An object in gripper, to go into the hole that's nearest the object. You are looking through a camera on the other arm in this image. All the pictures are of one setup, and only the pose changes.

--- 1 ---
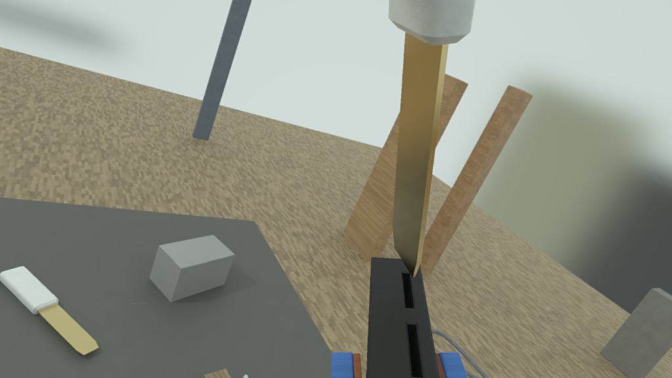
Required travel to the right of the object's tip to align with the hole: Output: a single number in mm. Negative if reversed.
+1.8

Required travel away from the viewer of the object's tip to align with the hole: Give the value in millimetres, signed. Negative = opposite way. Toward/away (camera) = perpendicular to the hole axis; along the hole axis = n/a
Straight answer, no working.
-1.1

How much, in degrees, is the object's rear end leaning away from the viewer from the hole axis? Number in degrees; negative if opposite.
-12.9

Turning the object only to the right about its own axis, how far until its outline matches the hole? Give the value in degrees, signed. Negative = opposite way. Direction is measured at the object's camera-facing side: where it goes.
-21.9
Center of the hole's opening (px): x=407, y=288

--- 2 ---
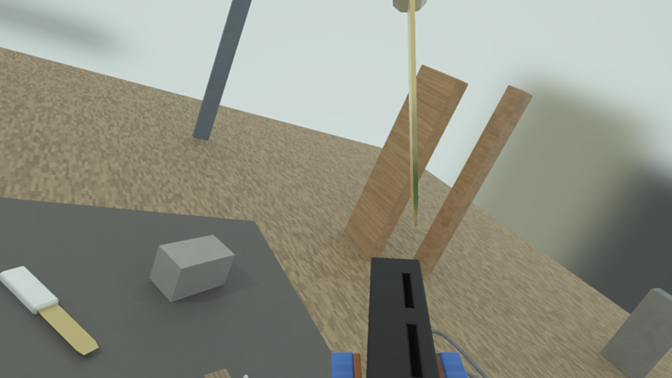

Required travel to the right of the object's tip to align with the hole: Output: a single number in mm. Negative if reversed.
-0.3

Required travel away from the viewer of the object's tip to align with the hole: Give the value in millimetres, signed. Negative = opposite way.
-6.4

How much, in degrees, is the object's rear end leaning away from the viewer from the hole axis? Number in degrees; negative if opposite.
+18.2

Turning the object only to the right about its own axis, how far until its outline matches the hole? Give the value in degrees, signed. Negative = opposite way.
+2.0
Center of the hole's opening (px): x=407, y=288

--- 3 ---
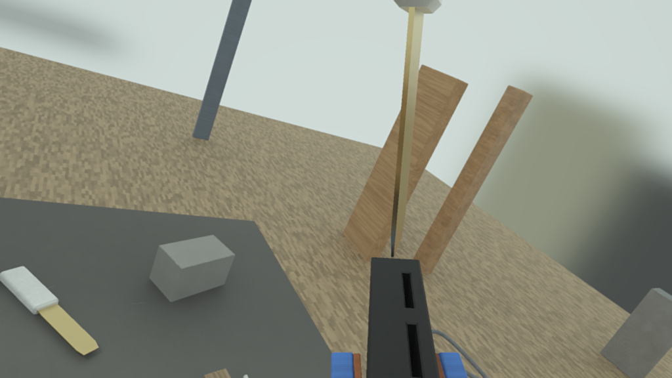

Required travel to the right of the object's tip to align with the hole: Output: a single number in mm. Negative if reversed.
+4.4

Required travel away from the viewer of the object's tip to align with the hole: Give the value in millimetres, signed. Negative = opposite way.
-3.0

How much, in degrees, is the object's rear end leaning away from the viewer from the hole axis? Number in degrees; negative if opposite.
+2.9

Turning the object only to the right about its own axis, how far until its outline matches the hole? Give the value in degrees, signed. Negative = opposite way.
+12.9
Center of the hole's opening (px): x=407, y=288

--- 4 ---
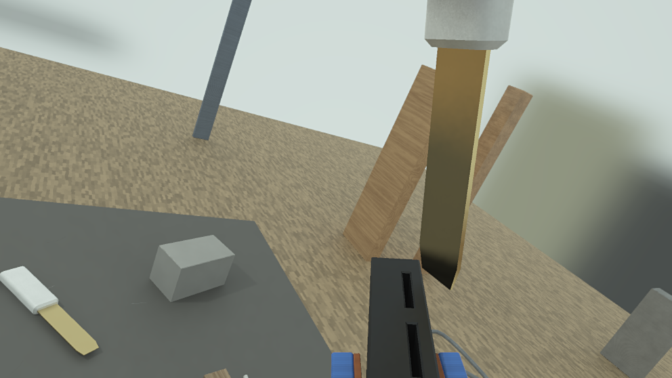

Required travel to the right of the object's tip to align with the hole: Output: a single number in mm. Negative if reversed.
-8.1

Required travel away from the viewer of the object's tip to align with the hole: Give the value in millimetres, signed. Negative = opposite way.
-2.5

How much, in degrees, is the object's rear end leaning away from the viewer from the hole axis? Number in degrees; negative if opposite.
0.0

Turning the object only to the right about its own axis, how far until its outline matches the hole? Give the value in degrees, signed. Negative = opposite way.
-31.8
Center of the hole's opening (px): x=407, y=288

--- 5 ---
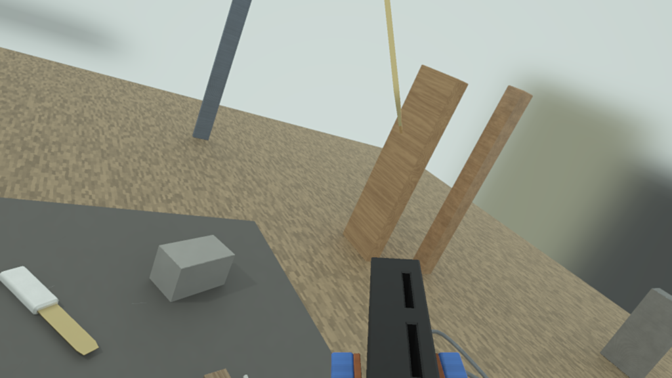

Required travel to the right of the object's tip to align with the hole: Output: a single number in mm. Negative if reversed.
+5.2

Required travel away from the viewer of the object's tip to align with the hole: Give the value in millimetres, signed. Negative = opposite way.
+4.2

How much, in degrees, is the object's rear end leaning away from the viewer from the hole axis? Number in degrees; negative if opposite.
+21.1

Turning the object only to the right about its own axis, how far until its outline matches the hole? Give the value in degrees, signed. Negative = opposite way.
+3.5
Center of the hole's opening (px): x=407, y=288

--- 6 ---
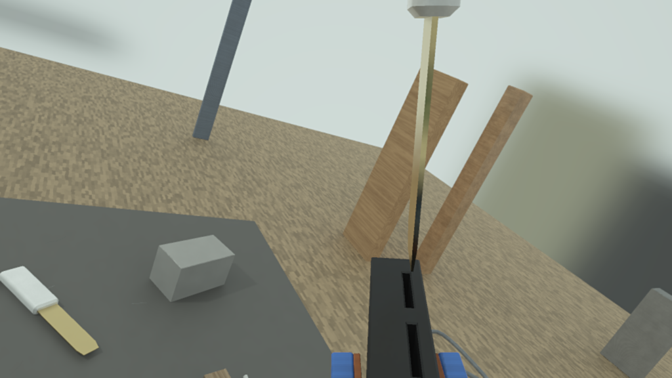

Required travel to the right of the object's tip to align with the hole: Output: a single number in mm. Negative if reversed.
0.0

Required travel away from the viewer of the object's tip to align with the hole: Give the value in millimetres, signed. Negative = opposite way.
0.0

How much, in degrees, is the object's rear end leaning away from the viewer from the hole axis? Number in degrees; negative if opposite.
0.0

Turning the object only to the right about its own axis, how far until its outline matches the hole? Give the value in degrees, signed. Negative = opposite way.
0.0
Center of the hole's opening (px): x=407, y=288

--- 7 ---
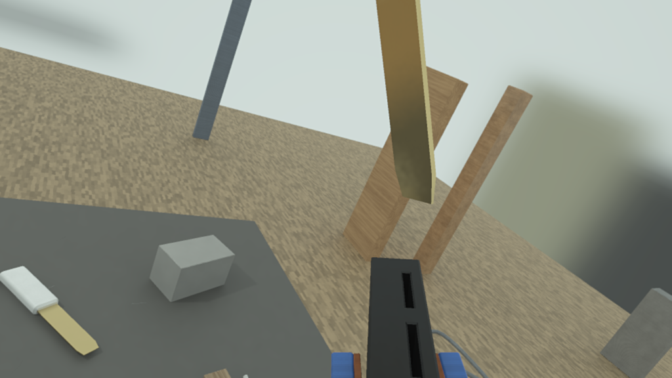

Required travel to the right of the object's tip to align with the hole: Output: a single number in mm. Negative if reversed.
-0.5

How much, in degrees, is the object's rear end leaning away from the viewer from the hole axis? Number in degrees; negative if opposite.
+6.9

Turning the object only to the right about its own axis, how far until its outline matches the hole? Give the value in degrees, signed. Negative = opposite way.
-31.7
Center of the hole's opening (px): x=407, y=288

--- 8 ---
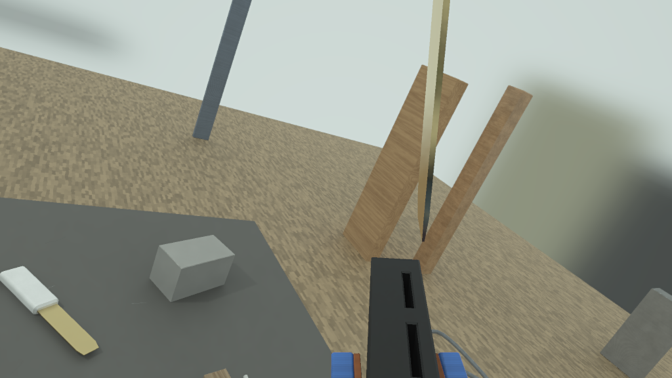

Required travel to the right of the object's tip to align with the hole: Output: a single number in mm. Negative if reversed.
-2.2

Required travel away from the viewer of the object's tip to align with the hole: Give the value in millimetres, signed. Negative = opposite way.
+4.5

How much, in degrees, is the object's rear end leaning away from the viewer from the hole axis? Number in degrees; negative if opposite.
-4.0

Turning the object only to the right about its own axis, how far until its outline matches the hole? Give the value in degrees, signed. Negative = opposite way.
0.0
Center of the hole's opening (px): x=407, y=288
